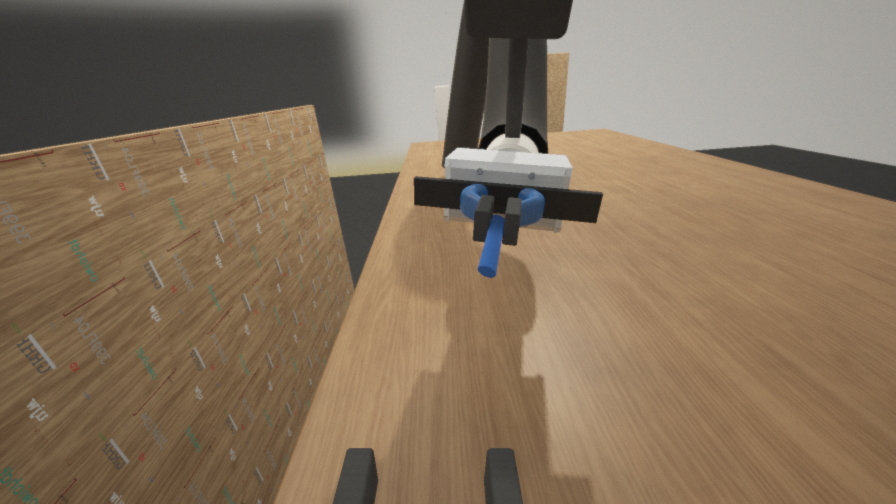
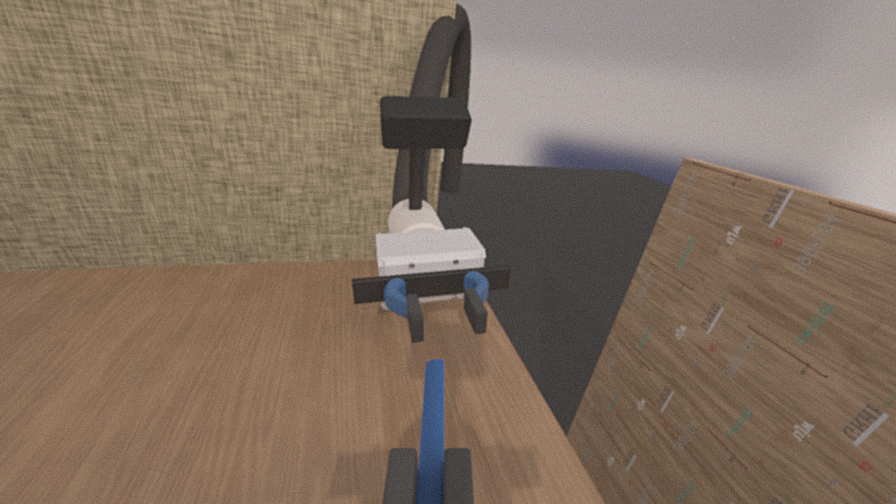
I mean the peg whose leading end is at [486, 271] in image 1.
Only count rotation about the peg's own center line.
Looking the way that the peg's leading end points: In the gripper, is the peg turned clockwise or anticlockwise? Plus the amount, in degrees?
19 deg anticlockwise
